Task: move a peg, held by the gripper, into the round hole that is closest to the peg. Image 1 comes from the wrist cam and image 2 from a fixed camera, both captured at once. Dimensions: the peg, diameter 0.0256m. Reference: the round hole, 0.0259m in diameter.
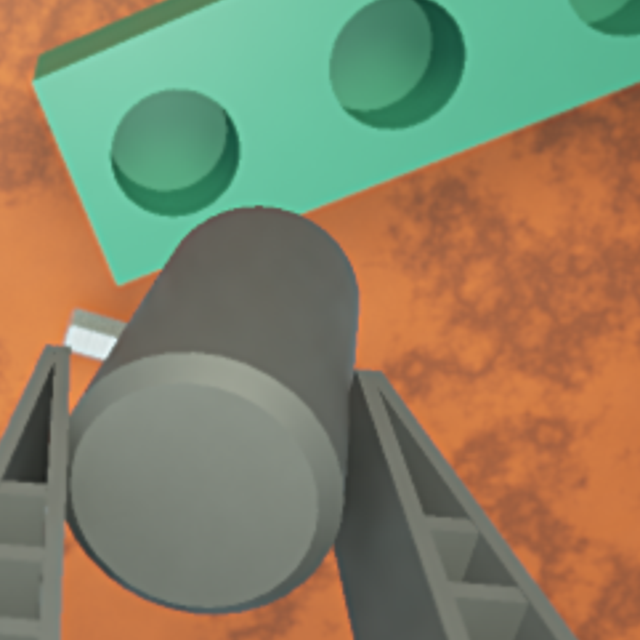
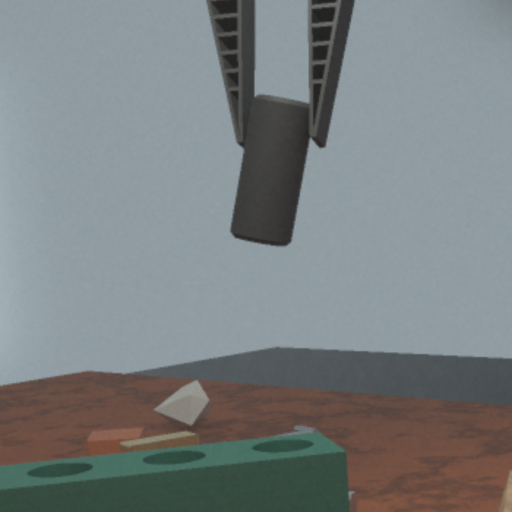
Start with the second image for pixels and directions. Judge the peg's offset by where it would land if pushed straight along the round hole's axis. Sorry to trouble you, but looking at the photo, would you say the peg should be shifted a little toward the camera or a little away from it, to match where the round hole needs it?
toward

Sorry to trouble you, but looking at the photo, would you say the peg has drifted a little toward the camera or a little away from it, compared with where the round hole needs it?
away

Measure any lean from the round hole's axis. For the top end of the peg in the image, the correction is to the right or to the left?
left

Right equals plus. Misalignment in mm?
-4.1 mm

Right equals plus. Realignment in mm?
4.1 mm

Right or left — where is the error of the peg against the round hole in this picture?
Left

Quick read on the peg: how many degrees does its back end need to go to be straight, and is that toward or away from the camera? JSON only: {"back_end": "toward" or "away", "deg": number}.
{"back_end": "away", "deg": 3.2}
